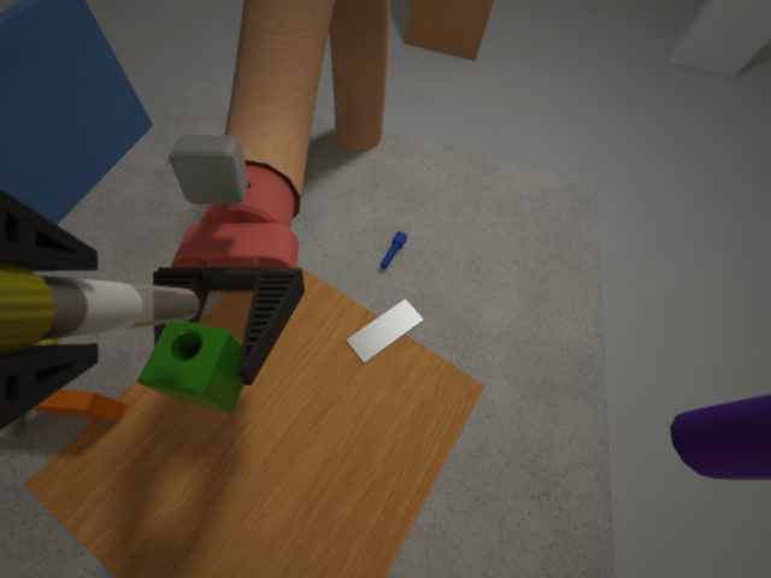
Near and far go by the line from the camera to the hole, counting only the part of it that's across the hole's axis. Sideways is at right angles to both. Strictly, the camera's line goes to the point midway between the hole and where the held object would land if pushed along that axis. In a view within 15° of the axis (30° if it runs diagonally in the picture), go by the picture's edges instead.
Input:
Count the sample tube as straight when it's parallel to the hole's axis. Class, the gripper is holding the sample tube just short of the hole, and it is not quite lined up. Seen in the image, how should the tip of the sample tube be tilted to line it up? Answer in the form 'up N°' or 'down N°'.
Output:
down 16.7°
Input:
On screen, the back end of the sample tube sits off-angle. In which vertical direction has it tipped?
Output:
Down
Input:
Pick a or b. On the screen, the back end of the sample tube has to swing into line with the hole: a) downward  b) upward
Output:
b
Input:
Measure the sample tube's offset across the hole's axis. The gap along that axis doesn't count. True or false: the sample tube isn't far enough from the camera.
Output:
True
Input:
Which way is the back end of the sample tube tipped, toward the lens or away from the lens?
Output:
Toward the lens
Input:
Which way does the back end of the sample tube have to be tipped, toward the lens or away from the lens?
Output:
Away from the lens
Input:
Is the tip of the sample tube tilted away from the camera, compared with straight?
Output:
Yes
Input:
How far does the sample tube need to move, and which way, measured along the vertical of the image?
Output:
12.2 mm toward the bottom
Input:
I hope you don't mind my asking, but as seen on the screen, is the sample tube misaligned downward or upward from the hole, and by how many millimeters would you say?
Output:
Upward, 12.2 mm
